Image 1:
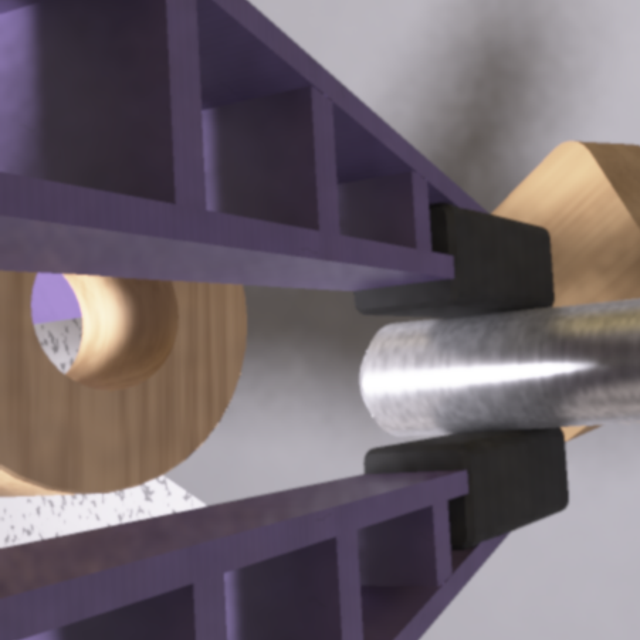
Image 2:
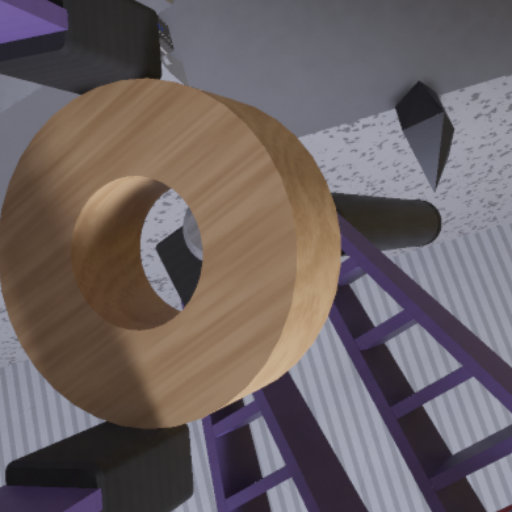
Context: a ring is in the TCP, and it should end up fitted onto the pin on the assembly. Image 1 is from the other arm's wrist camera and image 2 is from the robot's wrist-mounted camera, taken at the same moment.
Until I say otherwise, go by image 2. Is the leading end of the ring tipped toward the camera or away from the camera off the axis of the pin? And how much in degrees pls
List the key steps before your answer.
If it were straight, the ring would be seen about 29° from end-on
It's seen about 29° from end-on
Its rear end leans 29 - 29 = 0°
Answer: 0°
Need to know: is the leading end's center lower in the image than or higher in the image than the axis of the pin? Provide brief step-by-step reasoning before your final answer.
Leading end at (197, 247), pin at (208, 227)
Gap along the axis ≈ 26.6 mm
Pushed straight on, it lands at (280, 242)
Its miss has a component of 17.5 px down in the image
Scale that way ≈ 6.28 px/mm
Offset = 17.5 / 6.28 = 2.8 mm
Answer: lower
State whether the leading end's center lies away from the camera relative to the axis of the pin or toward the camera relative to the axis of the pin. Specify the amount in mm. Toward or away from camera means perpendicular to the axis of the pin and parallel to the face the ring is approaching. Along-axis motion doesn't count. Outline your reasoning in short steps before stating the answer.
Image 2: leading end at (197, 247), pin at (208, 227)
Image 1: leading end at (111, 310), pin at (383, 380)
Let g be the gap along the axis, d the offset away from image 2's camera, and s the offset downward in image 2
s ≈ 2.8 mm
In image 2 it looks 1.4 mm out along the axis: 0.47 g + 0.88 d - 0.02 s = 1.4
In image 1 it looks 26.6 mm out along the axis: 0.81 g - 0.29 d + 0.51 s = 26.6
Solving: g = 26.6 mm, d = -12.5 mm
Answer: 12.5 mm toward
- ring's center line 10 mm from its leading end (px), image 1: (40, 319)
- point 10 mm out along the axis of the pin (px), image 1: (305, 387)
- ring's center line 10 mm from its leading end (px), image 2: (155, 251)
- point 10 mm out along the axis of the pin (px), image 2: (177, 228)
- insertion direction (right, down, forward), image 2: [0.40, 0.01, 0.92]
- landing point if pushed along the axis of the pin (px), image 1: (322, 285)
